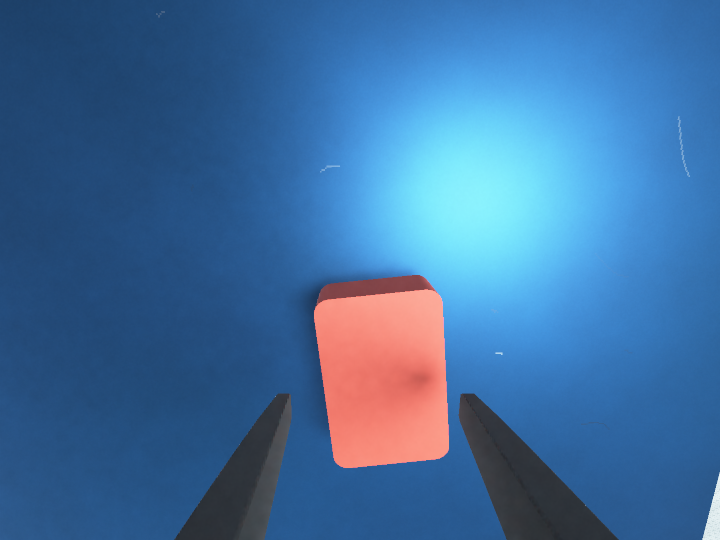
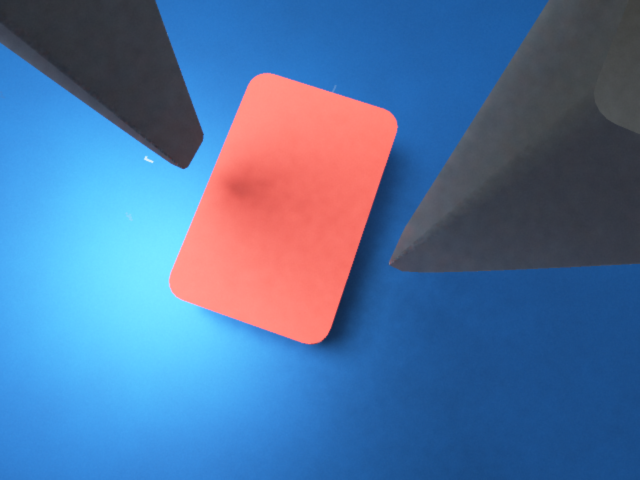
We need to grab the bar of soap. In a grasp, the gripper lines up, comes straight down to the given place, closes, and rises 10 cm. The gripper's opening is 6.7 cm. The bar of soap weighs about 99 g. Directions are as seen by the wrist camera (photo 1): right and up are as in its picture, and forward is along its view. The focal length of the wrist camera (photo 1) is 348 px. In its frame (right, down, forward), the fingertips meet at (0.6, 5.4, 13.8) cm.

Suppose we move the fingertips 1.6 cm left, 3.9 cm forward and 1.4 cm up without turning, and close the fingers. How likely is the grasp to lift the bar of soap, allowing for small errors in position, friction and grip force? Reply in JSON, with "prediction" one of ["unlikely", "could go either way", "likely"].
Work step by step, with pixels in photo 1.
Open fingertips: (274, 347) and (406, 347)
Their height above the table: 0.5 cm
Way in: a finger hits the bar of soap at (420, 357).
Answer: {"prediction": "unlikely"}

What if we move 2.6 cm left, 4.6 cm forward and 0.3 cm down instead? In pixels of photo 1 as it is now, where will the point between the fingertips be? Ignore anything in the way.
(322, 378)

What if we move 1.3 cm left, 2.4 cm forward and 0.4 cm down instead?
(346, 394)

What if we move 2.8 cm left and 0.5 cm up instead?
(305, 392)

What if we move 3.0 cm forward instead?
(373, 380)

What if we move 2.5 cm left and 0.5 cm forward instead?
(315, 400)

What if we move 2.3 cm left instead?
(317, 405)

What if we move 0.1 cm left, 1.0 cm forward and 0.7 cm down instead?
(373, 412)

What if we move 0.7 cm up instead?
(375, 387)
